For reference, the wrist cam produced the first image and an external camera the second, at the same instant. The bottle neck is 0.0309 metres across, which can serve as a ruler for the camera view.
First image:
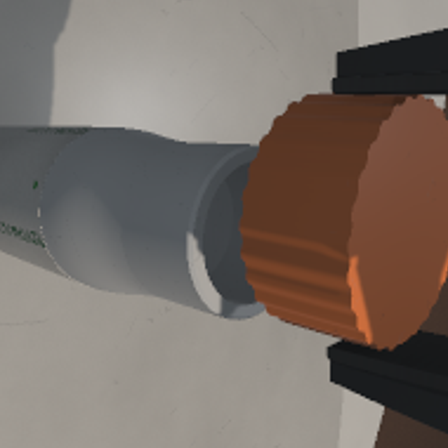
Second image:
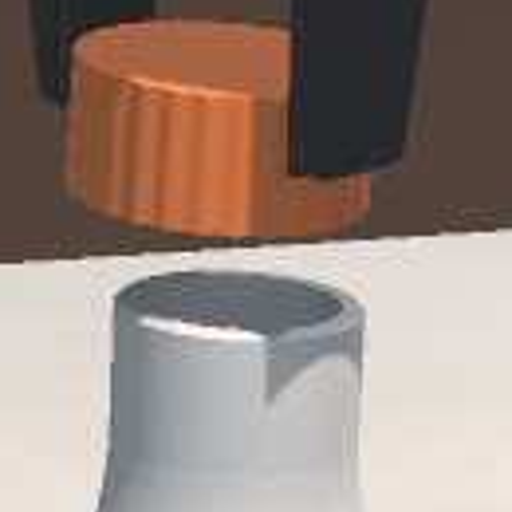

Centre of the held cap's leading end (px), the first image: (317, 209)
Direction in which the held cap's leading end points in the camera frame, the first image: [-0.73, -0.05, 0.68]
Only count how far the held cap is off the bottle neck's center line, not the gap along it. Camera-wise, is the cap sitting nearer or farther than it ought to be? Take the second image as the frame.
farther
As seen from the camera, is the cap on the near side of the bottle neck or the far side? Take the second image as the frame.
far
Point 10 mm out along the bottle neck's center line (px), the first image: (301, 241)
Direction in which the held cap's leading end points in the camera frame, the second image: [-0.12, 0.94, 0.32]
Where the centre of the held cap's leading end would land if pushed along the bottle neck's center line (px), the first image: (257, 202)
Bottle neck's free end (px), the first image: (254, 233)
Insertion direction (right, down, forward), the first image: [-0.73, -0.02, 0.68]
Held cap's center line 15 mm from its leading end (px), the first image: (401, 222)
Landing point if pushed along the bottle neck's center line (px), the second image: (213, 291)
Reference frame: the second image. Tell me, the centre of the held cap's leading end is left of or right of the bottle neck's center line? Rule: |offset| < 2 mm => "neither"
Left
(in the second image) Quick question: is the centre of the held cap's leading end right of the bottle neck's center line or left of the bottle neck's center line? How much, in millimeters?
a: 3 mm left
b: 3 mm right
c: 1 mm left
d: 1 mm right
a
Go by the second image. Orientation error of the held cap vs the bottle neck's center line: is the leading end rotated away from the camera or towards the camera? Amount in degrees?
Away, 1°
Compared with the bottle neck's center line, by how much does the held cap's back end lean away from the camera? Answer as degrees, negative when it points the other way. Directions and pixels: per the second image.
-1
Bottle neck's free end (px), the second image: (240, 301)
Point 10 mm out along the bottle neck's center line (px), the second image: (243, 223)
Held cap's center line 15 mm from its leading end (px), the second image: (225, 76)
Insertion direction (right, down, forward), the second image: [-0.09, 0.95, 0.31]
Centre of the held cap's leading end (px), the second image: (217, 194)
